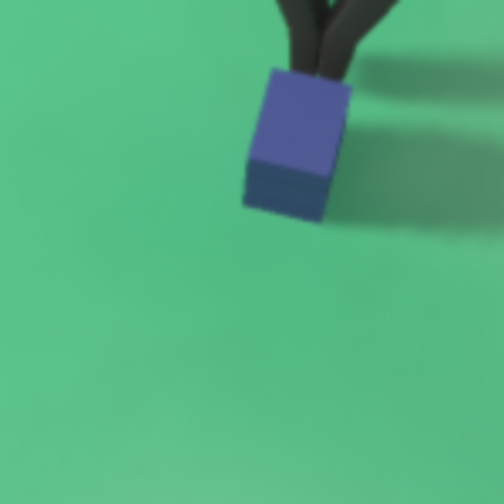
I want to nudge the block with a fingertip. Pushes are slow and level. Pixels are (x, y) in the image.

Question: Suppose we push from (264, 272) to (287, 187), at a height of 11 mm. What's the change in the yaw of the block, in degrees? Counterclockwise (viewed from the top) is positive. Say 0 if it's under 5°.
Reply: 0
